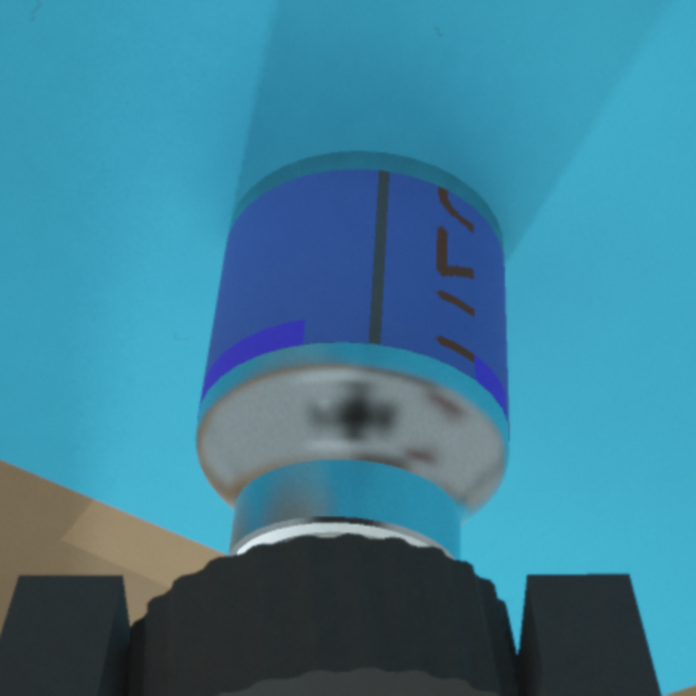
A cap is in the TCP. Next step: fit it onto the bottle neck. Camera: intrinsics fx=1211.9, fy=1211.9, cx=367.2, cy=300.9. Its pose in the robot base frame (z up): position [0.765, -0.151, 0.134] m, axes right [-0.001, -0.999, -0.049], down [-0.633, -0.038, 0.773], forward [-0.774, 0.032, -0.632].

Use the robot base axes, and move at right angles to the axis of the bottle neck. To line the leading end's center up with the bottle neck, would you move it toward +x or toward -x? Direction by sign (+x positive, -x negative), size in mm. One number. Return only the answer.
-37.4
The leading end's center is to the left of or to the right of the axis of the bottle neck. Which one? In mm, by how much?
left, 2.1 mm
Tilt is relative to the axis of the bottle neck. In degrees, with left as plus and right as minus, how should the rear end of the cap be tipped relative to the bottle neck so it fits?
+9°
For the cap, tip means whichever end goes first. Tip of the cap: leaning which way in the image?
Left
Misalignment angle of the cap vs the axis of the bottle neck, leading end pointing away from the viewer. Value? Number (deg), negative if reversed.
9
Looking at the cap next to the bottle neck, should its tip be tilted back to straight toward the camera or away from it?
Its tip should be tilted back toward the camera.
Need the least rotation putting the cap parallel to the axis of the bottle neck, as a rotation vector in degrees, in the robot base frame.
[-9, -8, 0]
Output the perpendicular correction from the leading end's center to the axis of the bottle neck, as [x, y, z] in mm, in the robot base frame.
[-37.4, -0.1, 0.0]
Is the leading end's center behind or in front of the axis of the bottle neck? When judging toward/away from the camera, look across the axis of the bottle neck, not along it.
in front
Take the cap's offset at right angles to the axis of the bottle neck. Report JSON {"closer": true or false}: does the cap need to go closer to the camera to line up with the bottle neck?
{"closer": false}
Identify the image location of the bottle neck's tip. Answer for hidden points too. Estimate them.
[343, 578]
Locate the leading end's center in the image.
[319, 650]
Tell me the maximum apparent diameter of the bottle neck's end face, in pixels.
224 px
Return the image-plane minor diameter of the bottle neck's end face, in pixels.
102 px
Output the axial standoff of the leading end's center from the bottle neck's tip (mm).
26.2 mm
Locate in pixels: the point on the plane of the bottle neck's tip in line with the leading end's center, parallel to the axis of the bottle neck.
[337, 425]
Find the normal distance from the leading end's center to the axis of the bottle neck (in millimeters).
37.4 mm
